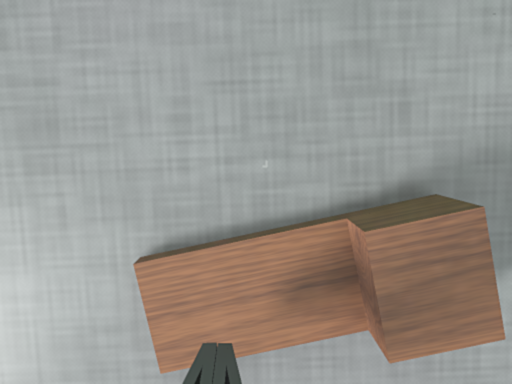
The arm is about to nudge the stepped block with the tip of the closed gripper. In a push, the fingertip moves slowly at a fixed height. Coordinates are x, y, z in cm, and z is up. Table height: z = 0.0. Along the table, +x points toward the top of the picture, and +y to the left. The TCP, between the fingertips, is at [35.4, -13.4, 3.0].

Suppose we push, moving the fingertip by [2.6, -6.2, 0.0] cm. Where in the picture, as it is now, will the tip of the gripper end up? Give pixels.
[409, 278]

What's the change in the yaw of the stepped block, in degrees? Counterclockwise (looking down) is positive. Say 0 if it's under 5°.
0

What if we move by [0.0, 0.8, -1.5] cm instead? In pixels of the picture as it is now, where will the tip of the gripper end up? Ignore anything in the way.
[197, 337]

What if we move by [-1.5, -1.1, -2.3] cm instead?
[251, 365]

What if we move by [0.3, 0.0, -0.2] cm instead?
[218, 347]

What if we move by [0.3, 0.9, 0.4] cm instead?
[187, 355]
